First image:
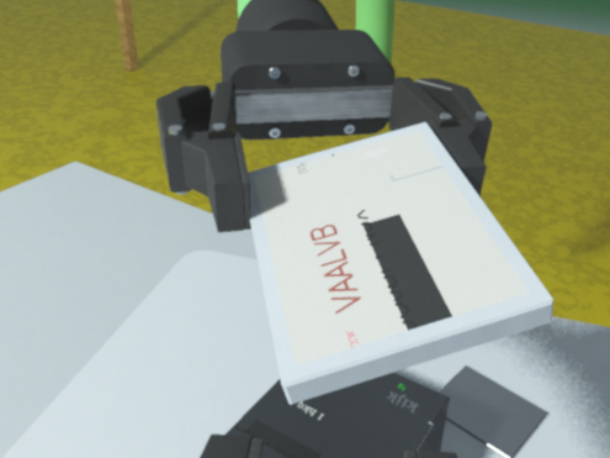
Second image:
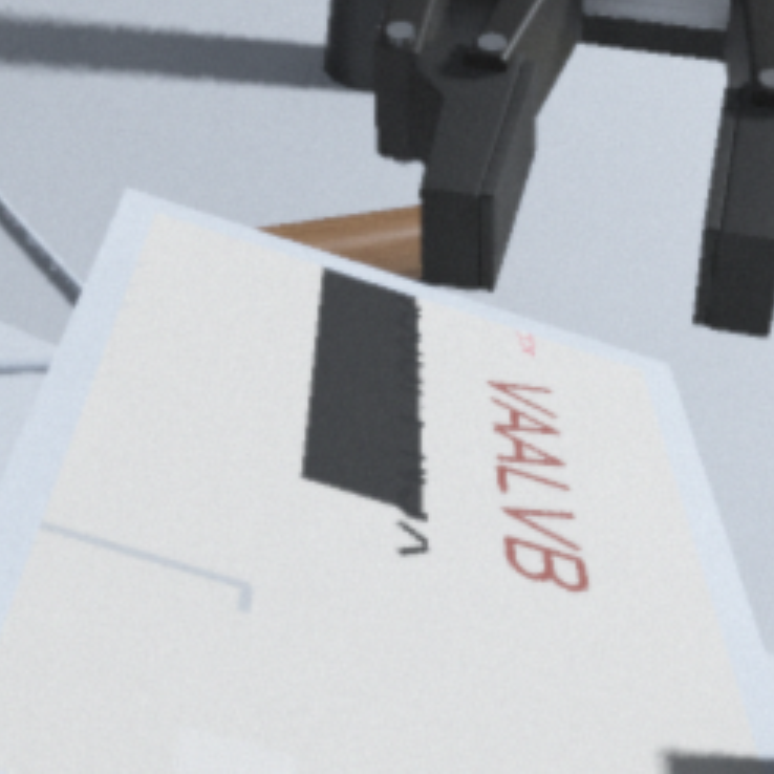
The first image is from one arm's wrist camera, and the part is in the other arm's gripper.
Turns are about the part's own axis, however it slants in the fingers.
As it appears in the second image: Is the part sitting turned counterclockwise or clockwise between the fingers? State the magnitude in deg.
clockwise, 14.2°
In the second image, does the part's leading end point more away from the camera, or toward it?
away
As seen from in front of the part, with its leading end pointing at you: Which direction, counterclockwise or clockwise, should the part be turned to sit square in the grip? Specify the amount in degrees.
clockwise, 14.2°
